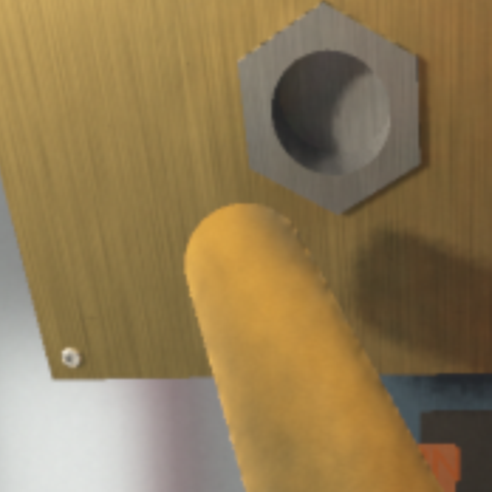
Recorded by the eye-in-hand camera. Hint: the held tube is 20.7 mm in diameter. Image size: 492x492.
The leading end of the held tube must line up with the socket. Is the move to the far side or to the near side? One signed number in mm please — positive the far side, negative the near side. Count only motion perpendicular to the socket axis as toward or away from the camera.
-20.1
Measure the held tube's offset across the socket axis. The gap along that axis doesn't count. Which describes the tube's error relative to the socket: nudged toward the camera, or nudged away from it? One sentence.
It's nudged away from the camera.
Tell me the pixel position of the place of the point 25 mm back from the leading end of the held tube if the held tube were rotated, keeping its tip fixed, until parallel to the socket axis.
[225, 332]
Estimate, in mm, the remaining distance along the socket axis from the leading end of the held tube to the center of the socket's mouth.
26.6 mm
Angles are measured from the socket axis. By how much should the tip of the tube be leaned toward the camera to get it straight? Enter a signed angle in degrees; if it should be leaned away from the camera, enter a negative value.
9°
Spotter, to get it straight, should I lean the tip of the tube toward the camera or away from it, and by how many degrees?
Toward the camera, 9°
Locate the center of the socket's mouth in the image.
[330, 114]
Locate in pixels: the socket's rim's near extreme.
[348, 53]
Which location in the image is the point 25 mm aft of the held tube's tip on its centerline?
[268, 318]
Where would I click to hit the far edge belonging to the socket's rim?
[314, 172]
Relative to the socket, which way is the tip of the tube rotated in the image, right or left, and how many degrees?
Left, 13 degrees
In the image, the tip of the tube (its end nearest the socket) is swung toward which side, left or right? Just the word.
left
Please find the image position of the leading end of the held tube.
[246, 265]
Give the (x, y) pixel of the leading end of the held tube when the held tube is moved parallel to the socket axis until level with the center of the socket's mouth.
[264, 207]
